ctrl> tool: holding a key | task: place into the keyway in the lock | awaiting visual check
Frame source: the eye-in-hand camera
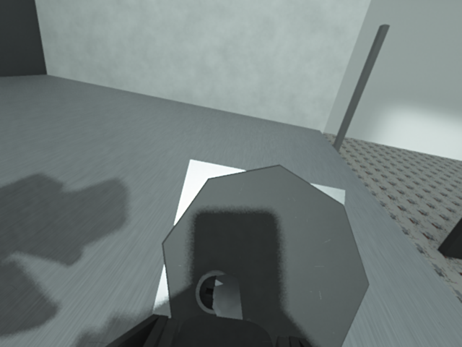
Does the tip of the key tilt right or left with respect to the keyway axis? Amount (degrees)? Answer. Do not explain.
Right, 2°

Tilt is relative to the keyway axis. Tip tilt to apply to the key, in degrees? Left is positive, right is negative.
+2°

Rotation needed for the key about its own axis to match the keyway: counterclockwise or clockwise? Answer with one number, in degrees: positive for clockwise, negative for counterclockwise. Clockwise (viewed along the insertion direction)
4

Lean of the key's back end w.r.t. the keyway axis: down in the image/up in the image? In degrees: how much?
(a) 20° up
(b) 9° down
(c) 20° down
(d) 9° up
b

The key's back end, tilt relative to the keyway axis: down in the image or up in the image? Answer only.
Down

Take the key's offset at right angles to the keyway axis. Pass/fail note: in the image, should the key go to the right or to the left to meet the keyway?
To the left

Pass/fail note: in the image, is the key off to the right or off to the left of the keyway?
Off to the right

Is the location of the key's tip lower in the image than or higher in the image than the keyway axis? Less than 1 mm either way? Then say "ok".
Higher

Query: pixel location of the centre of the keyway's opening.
x=215, y=292

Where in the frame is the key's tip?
x=226, y=277

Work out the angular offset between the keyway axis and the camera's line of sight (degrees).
12°

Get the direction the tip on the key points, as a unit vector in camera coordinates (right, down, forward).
[-0.01, 0.09, 1.00]

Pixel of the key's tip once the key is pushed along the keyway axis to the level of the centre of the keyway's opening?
x=225, y=269

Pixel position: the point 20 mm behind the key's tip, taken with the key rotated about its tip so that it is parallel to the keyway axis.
x=228, y=290

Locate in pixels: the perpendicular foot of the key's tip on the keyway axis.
x=213, y=307

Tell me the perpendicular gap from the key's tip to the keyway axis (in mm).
10.7 mm
